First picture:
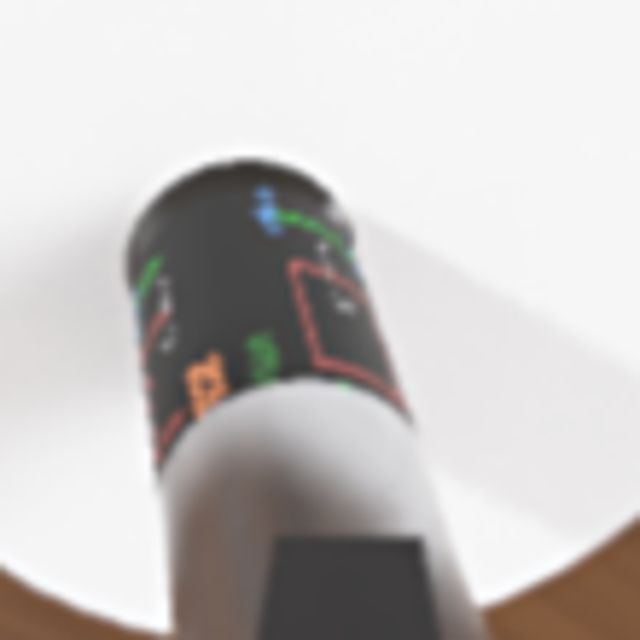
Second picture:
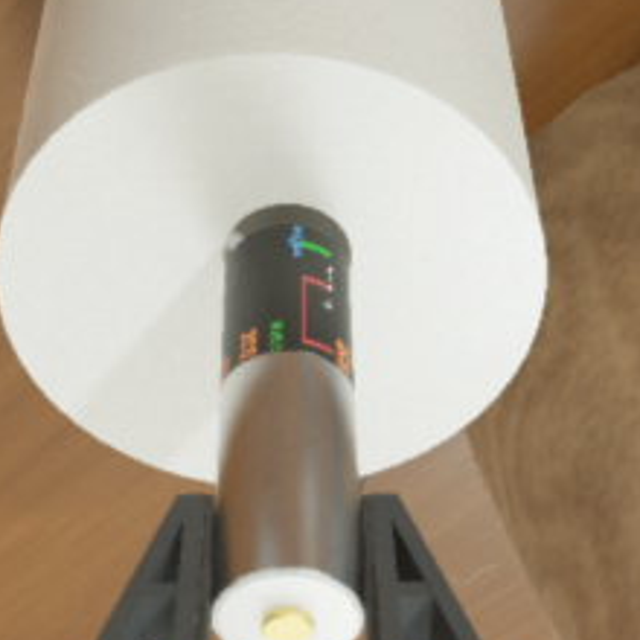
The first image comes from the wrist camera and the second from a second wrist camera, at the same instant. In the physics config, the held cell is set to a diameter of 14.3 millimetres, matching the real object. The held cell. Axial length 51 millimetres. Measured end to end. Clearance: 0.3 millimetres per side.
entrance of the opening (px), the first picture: (242, 262)
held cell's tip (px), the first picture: (246, 287)
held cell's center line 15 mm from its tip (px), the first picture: (278, 426)
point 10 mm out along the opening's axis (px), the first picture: (261, 347)
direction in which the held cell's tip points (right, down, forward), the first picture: [-0.17, -0.57, 0.80]
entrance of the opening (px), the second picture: (287, 257)
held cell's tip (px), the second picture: (287, 273)
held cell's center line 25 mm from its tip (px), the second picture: (287, 429)
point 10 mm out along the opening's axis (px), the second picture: (287, 314)
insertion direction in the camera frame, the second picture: [-0.01, -0.76, 0.64]
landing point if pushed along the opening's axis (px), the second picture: (287, 256)
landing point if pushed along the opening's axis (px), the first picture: (241, 263)
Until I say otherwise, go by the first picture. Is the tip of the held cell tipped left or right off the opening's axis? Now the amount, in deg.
0 degrees
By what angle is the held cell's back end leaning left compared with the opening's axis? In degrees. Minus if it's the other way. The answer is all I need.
0
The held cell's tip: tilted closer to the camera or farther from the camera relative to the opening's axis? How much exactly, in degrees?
0 degrees
